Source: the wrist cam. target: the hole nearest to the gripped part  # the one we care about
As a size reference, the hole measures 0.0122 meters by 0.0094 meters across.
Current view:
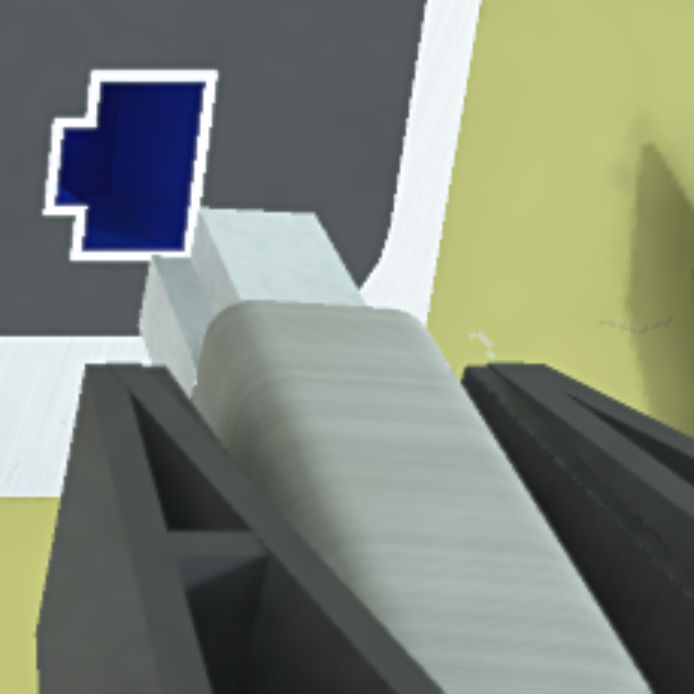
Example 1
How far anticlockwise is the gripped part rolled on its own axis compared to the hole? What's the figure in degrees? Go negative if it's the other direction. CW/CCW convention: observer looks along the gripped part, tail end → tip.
0
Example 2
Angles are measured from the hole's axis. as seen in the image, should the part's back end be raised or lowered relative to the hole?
it should be raised.
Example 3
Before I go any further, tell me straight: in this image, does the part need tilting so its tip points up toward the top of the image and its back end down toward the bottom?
No
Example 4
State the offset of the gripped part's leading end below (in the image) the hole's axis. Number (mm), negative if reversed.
+3.5
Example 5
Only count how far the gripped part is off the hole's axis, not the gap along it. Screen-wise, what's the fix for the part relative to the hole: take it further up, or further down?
Take it further up on the screen.
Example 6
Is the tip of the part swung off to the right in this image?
Yes.
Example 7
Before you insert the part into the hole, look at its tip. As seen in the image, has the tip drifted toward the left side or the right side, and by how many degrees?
The right side, 10 degrees
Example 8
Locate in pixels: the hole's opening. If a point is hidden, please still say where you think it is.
(142, 167)
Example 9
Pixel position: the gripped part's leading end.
(238, 295)
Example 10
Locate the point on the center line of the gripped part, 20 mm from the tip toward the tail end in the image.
(317, 466)
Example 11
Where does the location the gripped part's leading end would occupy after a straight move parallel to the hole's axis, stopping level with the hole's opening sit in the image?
(135, 215)
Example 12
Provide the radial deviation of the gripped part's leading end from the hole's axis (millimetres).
3.5
